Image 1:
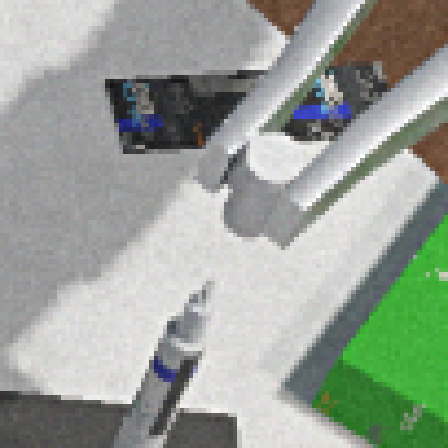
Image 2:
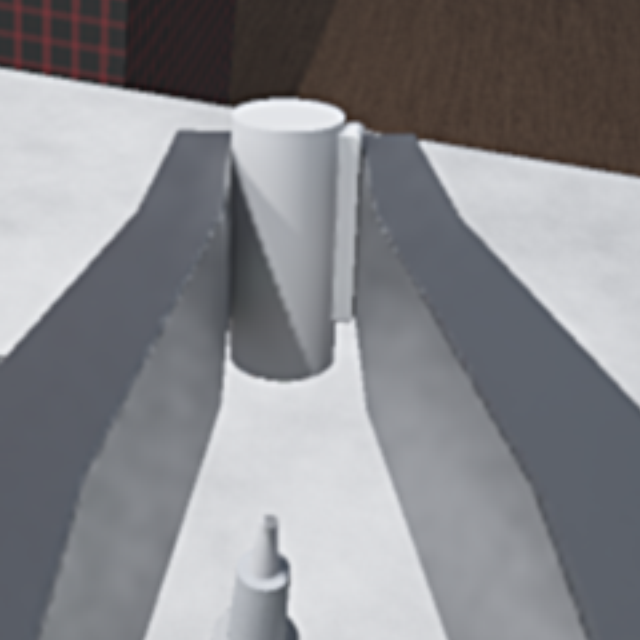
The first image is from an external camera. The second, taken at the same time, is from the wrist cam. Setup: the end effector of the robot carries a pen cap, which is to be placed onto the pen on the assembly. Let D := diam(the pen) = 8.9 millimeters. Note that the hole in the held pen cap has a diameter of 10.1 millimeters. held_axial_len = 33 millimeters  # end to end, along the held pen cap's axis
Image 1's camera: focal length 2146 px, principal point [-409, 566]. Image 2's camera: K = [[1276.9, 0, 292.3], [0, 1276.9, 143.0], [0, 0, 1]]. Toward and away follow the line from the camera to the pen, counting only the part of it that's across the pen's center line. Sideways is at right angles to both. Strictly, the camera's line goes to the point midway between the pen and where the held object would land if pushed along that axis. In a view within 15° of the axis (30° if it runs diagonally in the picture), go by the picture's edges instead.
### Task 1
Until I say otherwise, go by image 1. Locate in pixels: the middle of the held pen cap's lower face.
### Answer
[247, 216]
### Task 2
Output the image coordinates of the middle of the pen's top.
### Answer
[211, 283]
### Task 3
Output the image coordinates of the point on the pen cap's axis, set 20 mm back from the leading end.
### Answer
[263, 181]
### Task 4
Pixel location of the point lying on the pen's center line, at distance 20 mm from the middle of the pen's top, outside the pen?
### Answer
[231, 239]
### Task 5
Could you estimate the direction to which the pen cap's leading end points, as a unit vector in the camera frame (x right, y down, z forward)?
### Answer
[0.08, 0.30, 0.95]
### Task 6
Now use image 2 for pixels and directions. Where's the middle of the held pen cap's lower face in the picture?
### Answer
[282, 358]
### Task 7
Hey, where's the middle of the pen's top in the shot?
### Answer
[269, 520]
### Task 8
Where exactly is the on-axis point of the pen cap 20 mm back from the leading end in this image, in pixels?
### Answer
[285, 214]
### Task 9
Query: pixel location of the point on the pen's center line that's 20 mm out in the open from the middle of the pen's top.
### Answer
[282, 413]
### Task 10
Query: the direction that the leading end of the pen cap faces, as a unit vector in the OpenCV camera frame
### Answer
[-0.03, 0.95, 0.30]
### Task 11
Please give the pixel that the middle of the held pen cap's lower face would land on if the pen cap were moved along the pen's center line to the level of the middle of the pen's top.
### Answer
[263, 526]
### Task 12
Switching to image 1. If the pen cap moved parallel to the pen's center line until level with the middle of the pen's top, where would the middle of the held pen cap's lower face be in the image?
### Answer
[216, 282]
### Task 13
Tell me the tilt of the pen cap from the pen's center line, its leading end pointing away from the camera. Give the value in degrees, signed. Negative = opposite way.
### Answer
12
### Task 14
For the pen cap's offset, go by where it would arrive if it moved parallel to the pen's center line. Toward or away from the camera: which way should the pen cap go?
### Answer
Toward the camera
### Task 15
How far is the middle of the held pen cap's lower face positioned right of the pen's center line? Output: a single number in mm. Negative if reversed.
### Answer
1.2
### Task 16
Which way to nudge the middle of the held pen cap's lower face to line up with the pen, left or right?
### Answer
Left
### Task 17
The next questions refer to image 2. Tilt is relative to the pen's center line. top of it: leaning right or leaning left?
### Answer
left
